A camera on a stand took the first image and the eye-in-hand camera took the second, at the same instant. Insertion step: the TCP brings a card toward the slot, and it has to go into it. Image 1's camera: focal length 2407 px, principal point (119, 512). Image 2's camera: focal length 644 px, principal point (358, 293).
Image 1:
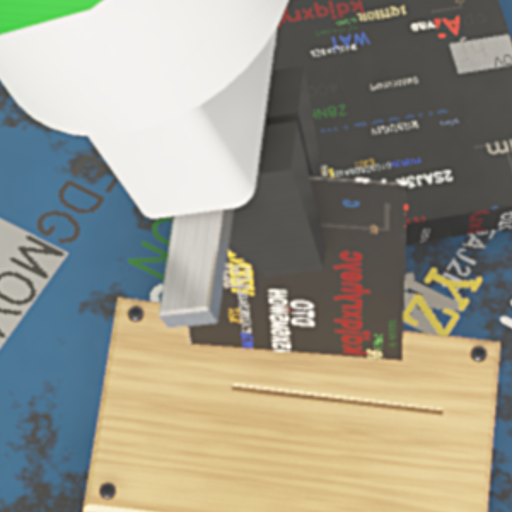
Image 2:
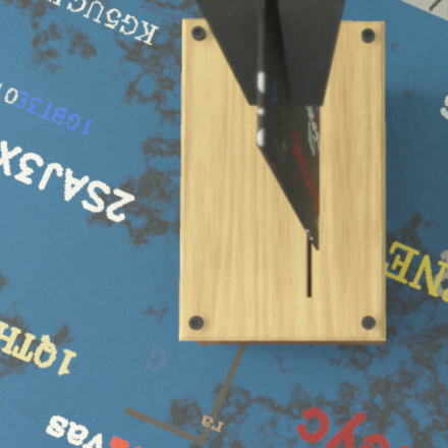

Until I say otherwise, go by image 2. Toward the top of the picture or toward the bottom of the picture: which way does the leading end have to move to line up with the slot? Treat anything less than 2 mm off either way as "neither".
down

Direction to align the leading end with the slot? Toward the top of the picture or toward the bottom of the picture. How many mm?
down, 12 mm

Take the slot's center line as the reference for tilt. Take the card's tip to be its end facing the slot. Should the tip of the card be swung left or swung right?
It should be swung left.

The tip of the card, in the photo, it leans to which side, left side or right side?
right

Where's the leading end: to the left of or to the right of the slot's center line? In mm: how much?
right, 3 mm

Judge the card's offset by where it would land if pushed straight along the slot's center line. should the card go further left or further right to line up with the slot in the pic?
further left

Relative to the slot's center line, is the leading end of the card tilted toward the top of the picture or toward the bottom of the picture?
down

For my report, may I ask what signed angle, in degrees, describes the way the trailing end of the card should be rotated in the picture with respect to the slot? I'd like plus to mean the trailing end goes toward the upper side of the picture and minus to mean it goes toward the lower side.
-5°
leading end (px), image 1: (295, 351)
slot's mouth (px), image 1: (337, 399)
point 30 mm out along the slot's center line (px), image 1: (346, 340)
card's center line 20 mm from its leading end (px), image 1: (293, 314)
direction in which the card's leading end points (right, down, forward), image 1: [0.09, 0.39, 0.91]
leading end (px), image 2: (318, 158)
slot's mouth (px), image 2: (309, 209)
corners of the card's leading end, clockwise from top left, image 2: (317, 73), (320, 73), (319, 245), (316, 245)
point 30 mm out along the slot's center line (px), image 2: (304, 190)
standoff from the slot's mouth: 16 mm
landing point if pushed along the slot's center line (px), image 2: (319, 171)
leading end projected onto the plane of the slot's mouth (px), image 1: (291, 383)
